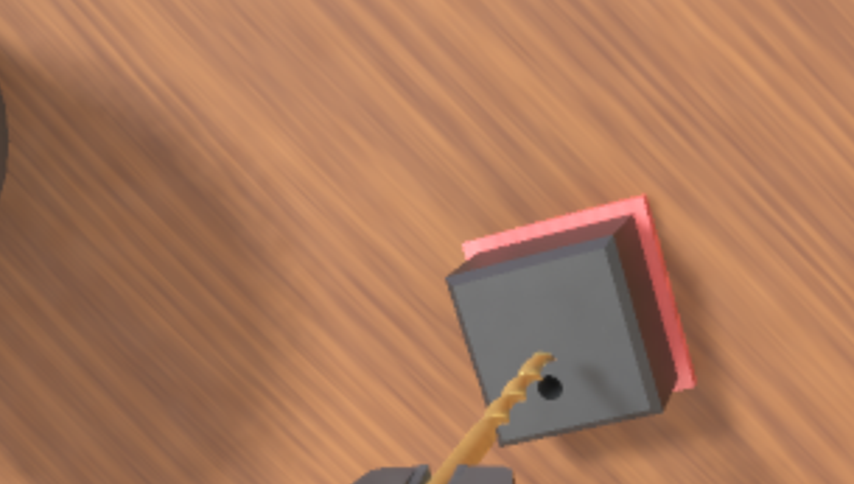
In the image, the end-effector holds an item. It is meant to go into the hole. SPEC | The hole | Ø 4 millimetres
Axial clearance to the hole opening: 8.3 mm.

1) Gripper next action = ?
Shift the item 2 mm left and 8 mm toward the bottom of the picture. Then slide it straight in.
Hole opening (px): (549, 387)
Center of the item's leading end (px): (544, 357)
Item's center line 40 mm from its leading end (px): (457, 468)
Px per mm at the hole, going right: 6.4
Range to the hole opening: 18.3 cm
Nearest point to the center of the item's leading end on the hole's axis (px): (536, 406)
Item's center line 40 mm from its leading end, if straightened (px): (457, 468)
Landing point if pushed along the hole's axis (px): (558, 339)
